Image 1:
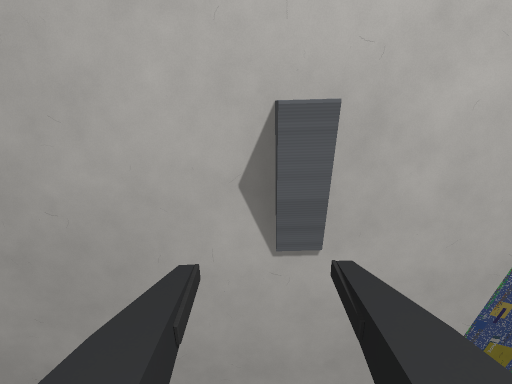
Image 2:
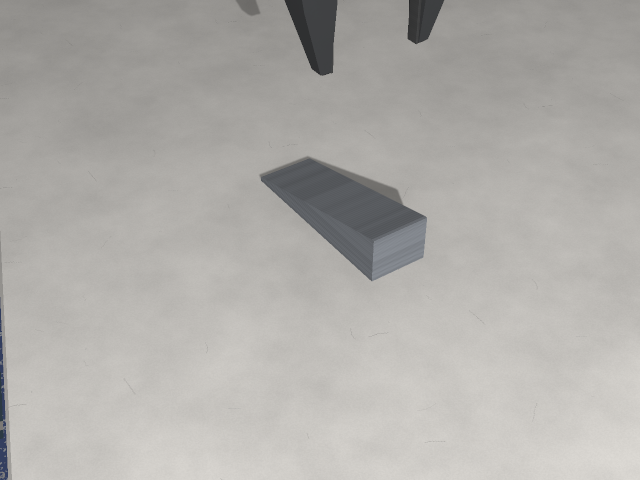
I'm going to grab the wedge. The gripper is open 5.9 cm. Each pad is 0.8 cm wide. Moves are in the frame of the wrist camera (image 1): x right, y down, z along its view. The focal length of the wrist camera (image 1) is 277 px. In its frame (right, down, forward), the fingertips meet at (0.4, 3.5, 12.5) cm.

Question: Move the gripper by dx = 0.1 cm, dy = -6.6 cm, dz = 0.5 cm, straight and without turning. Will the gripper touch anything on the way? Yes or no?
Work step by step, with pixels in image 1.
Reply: Path of the gripper's tip: (265, 269) to (266, 126)
Height above the table: 9.6 cm to 7.0 cm
Nothing is in the way.
Answer: No
